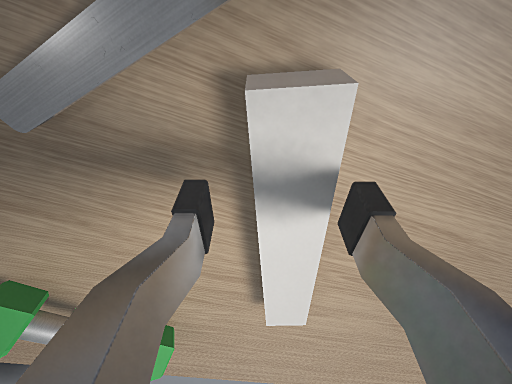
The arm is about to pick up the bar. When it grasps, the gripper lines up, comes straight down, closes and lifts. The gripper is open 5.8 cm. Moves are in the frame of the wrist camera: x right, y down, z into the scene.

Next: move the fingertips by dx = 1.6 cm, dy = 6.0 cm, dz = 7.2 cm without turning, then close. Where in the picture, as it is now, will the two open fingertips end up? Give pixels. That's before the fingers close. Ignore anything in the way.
(251, 276) and (327, 277)

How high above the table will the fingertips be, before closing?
1.4 cm

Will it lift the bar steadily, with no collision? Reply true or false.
true
